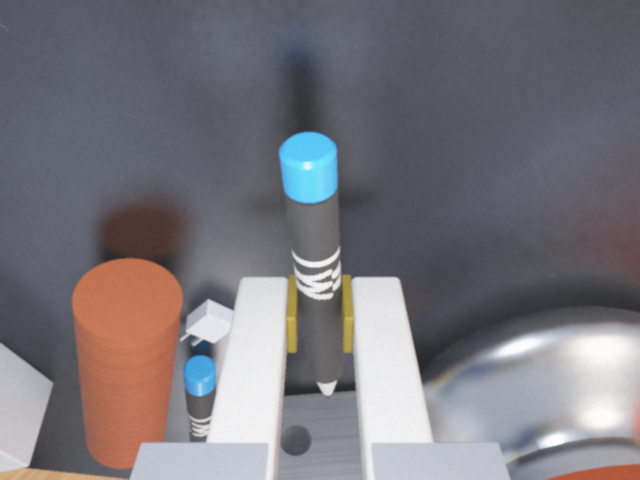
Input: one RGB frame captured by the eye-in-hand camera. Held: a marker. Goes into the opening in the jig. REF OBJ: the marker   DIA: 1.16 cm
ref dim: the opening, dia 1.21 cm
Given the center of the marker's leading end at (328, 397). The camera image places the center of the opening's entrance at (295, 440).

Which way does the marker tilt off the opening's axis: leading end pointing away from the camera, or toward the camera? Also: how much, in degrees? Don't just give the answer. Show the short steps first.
If it were straight, the marker would be seen about 27° from end-on
It's seen about 26° from end-on
Its rear end leans 27 - 26 = 1° toward the camera, so its leading end points away from the camera
=> away, 1°

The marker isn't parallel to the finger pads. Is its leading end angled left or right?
right

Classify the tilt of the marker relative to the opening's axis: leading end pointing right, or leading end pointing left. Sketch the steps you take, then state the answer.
Leading end at (328, 397)
50 mm back along its center line: (321, 316)
If it were straight, that would be at (327, 312)
The difference has a component of 6.0 px left
At about 3.55 px/mm, that's 6.0 / 3.55 = 1.7 mm
Its rear end leans asin(1.7 / 50) = 2° that way, so its leading end points right
=> right
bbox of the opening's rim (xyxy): [280, 425, 311, 456]
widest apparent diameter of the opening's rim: 32 px
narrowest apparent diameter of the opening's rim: 30 px
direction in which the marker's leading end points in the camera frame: [0.05, 0.67, 0.74]
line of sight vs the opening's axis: 24°

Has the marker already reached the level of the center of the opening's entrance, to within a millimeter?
no
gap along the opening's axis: 28.2 mm
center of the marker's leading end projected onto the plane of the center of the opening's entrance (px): (328, 432)
